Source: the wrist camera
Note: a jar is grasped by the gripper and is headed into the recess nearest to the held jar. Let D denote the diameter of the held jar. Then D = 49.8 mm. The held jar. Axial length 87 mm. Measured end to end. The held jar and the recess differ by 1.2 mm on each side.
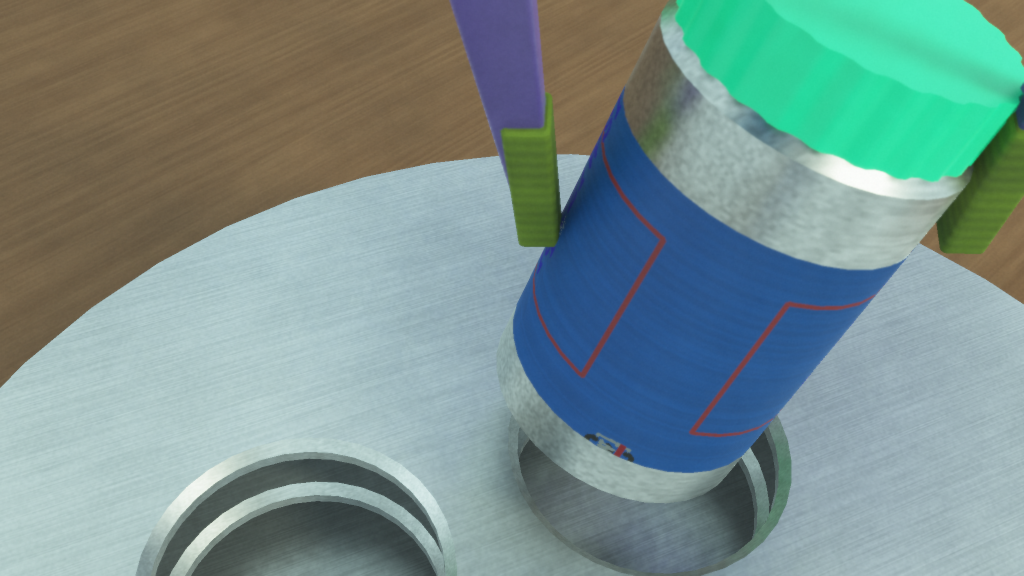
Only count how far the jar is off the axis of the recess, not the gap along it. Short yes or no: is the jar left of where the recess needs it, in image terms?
Yes
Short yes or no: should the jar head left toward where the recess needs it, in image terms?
No
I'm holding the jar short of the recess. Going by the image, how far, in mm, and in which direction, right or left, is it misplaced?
8.7 mm, left
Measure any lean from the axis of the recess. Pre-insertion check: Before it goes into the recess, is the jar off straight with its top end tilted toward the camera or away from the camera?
Its top end is tilted 11° away from the camera.
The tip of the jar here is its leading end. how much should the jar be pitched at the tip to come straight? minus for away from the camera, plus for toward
-11°
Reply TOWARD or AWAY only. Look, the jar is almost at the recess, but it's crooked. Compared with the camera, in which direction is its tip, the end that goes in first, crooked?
TOWARD
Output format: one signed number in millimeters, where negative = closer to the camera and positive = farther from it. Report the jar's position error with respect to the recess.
0.7
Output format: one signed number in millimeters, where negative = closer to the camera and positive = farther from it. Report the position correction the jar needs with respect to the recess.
-0.7
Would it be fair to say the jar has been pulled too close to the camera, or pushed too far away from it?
pushed
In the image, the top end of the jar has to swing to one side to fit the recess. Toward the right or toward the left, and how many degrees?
Toward the left, 13°
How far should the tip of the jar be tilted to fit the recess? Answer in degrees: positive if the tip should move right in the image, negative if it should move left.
+13°
